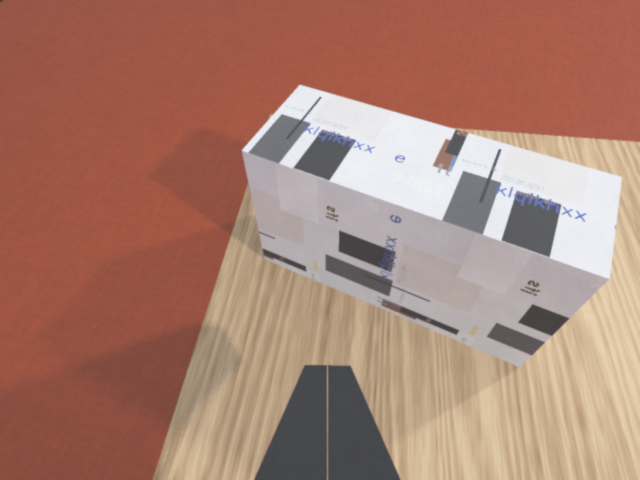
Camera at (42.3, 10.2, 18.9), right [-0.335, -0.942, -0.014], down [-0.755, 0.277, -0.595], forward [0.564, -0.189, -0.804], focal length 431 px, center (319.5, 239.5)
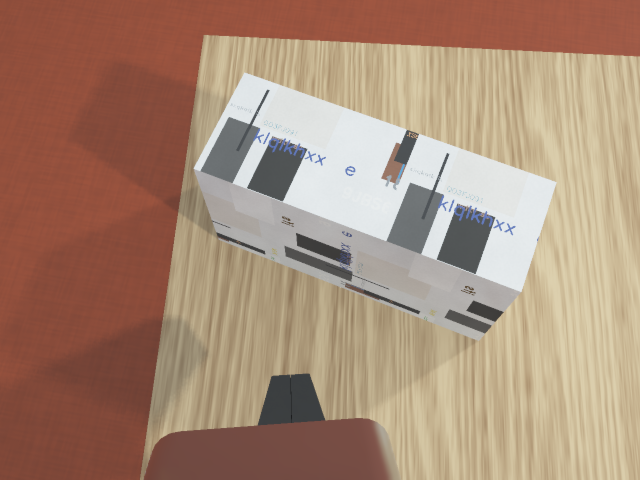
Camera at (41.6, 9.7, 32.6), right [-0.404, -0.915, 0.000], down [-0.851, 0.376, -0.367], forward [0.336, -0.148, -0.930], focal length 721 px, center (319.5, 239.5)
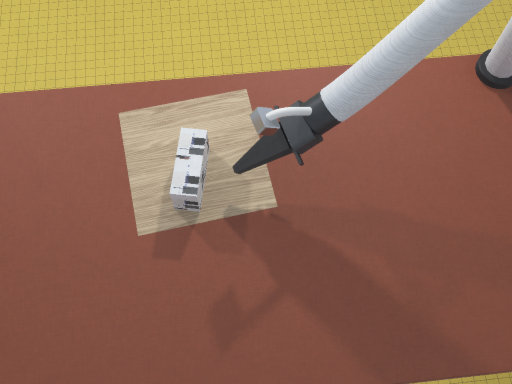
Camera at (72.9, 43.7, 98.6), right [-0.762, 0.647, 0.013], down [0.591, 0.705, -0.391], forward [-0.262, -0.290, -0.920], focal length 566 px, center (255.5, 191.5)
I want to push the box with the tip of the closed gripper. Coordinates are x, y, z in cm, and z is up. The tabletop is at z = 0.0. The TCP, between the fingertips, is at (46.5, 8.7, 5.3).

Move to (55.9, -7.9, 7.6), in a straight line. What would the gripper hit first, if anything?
The box
